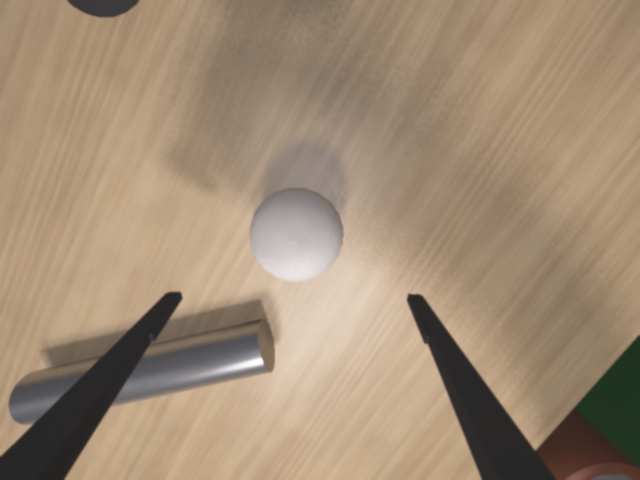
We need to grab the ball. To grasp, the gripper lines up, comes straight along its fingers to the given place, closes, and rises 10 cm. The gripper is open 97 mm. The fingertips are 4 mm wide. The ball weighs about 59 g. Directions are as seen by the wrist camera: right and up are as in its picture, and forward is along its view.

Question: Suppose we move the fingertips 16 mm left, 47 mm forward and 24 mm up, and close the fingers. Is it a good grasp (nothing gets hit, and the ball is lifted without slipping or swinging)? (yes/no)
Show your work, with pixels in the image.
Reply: Open fingertips: (193, 239) and (356, 241)
Their height above the table: 36 mm
Way in: clear.
The fingers overlap it by 21 mm from their tips.
Width at the pads: 54 mm
Once gripped, the pads press on it about 10° from head-on.
Weight: about 59 g
Center of mass: (296, 234)
The pads can hold that.
Answer: yes

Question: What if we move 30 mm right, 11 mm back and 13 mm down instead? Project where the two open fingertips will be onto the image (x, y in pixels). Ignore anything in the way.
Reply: (244, 332) and (489, 334)

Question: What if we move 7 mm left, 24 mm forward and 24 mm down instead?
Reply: (191, 333) and (380, 335)

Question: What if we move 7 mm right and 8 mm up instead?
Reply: (198, 276) and (423, 278)

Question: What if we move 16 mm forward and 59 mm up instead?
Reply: (197, 167) and (397, 170)

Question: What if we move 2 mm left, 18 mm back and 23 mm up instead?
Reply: (153, 240) and (416, 243)

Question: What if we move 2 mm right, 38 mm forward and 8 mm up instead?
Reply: (219, 266) and (390, 268)

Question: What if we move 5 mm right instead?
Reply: (193, 294) and (417, 296)
